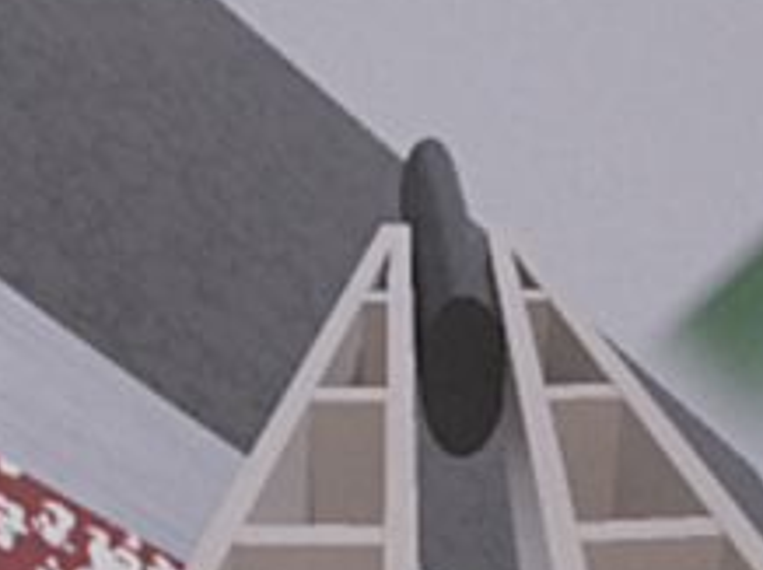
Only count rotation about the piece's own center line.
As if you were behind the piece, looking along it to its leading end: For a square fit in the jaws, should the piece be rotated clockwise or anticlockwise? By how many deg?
0°
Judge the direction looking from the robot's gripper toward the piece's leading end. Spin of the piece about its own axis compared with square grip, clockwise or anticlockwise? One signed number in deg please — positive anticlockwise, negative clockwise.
0
